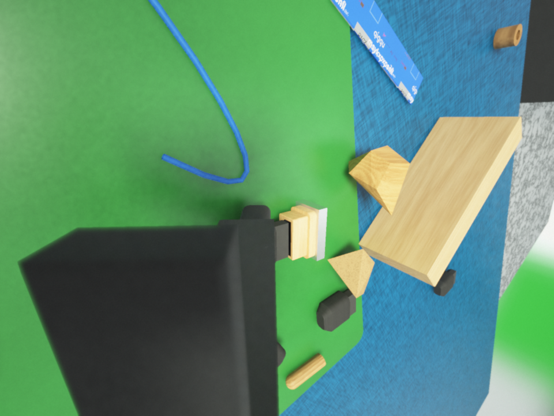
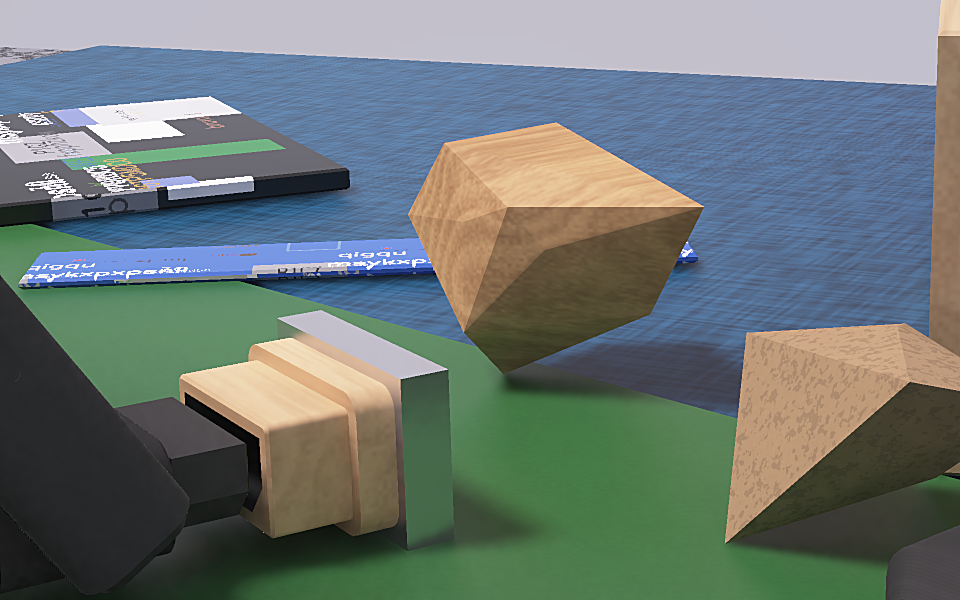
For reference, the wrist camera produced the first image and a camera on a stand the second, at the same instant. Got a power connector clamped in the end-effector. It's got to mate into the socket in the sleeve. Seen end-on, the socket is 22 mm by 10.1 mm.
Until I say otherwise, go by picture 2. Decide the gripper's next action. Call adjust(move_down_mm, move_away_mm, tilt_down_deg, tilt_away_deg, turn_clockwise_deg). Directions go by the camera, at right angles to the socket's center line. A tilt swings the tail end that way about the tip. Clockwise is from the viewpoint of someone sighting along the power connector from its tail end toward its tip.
adjust(-0.1, -0.1, 0, 0, 0)
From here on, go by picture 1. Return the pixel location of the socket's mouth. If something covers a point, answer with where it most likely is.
x=285, y=236
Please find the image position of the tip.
x=283, y=237
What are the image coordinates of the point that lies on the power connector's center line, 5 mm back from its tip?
x=276, y=239
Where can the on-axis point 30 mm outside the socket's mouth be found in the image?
x=240, y=251
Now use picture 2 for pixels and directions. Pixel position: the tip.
x=211, y=457
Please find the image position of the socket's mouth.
x=223, y=454
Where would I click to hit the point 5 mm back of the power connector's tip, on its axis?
x=173, y=465
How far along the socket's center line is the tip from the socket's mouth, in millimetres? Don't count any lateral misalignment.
1.4 mm
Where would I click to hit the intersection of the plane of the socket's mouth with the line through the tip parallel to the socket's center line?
x=222, y=455
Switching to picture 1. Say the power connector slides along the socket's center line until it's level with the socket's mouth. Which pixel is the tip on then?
x=285, y=236
